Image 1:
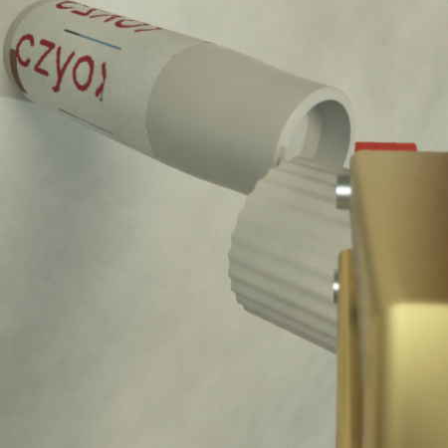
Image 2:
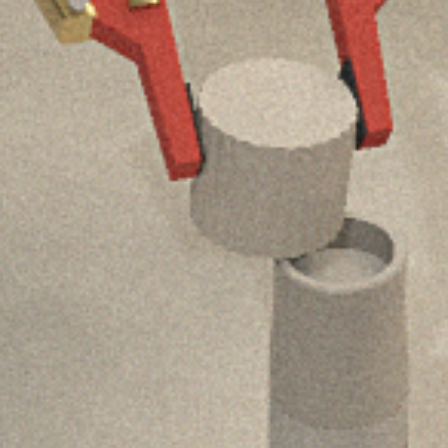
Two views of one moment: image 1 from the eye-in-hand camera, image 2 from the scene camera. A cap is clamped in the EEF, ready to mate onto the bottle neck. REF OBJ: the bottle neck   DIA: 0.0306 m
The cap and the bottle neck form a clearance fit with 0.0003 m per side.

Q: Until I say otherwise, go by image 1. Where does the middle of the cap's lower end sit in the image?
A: (286,236)
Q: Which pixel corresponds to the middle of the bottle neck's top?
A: (318,153)
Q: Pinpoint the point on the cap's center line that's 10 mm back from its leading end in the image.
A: (322,250)
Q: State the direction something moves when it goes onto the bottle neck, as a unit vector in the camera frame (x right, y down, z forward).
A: [-0.79, -0.32, 0.52]
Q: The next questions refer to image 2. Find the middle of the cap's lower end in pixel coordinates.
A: (266,212)
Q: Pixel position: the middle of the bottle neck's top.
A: (340,249)
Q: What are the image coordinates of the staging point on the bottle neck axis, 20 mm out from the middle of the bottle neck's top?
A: (340,177)
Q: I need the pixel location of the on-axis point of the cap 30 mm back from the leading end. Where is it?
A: (277,102)
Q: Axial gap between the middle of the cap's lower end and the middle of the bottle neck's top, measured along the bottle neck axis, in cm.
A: 0.3 cm
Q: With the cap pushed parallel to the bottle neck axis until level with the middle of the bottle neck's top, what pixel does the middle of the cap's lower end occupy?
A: (266,222)
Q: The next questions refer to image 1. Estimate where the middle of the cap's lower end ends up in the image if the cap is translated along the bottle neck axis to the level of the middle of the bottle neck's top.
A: (276,232)
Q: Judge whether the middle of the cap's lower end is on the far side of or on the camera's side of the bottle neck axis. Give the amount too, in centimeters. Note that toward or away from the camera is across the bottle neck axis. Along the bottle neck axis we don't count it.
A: camera's side, 0.3 cm
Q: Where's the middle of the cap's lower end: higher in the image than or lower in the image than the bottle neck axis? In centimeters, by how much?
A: lower, 2.0 cm
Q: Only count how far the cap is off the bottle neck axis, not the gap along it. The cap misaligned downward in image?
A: Yes
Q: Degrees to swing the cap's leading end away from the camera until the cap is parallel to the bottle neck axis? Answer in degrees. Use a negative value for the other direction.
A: -3
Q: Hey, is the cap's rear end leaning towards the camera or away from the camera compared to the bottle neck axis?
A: towards
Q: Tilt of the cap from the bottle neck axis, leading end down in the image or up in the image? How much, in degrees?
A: down, 5 degrees
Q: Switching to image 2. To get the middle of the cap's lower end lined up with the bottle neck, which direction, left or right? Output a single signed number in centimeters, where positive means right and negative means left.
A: 1.7
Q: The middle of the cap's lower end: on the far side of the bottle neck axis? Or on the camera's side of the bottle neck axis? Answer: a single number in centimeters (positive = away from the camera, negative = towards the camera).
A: 1.1
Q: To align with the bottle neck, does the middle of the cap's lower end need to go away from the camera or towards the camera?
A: towards
